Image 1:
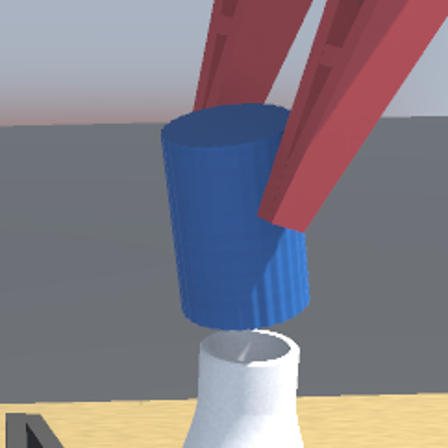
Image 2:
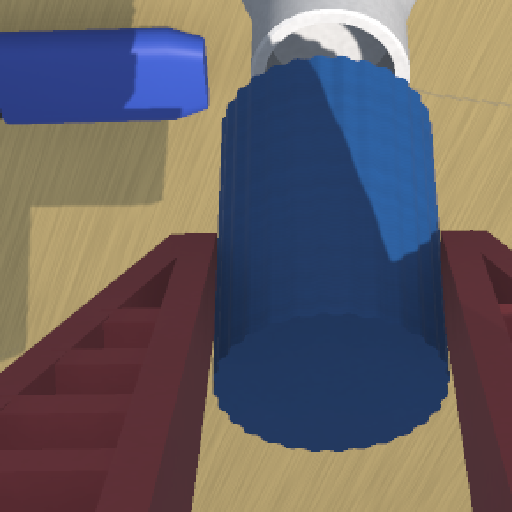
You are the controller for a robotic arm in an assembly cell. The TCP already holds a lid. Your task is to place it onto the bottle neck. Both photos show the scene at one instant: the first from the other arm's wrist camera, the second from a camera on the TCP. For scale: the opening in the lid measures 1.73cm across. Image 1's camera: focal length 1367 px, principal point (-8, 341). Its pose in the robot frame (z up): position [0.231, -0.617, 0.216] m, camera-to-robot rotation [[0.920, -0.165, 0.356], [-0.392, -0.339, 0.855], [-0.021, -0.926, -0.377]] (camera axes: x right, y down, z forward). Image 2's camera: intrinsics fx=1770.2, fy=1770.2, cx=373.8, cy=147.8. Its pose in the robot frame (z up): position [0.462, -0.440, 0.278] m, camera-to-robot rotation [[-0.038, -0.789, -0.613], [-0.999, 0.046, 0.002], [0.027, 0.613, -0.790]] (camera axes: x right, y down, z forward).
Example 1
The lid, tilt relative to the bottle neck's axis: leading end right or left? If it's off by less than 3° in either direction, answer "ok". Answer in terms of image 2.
ok
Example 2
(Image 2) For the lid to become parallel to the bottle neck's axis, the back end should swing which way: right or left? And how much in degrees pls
0°
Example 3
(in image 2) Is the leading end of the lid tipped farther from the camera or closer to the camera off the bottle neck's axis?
Closer
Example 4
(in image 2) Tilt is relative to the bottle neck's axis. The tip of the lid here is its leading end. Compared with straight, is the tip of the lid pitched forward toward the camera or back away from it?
The tip is pitched forward toward the camera.
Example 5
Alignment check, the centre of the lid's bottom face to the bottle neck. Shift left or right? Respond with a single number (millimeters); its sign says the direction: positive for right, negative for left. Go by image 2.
0
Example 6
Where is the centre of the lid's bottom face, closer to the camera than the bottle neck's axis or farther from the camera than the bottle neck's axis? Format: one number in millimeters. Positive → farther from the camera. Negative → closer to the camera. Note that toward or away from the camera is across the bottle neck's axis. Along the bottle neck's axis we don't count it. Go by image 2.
+1
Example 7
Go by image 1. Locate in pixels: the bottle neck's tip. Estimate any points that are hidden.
(249, 346)
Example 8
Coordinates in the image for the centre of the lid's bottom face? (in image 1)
(245, 302)
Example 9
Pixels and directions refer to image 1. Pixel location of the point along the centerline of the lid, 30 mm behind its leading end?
(228, 133)
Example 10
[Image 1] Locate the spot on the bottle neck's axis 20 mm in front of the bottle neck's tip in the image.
(255, 234)
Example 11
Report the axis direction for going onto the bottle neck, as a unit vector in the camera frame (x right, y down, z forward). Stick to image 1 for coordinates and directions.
[0.02, 0.93, 0.38]
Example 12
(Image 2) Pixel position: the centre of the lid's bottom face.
(326, 130)
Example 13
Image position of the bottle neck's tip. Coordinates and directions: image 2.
(330, 77)
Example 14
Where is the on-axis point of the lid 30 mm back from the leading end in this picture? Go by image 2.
(331, 372)
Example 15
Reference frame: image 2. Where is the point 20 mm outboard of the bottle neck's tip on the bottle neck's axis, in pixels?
(331, 198)
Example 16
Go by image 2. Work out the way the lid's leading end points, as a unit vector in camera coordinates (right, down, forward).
[-0.03, -0.73, 0.68]
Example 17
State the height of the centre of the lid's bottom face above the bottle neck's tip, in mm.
8 mm
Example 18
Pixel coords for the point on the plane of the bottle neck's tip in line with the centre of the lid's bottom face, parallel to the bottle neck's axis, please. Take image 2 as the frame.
(326, 85)
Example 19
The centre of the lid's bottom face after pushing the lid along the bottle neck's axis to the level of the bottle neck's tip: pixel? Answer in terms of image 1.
(242, 346)
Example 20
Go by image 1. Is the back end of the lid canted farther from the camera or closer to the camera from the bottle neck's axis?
Closer
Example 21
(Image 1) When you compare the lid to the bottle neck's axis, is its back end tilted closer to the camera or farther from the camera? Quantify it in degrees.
Closer, 5°
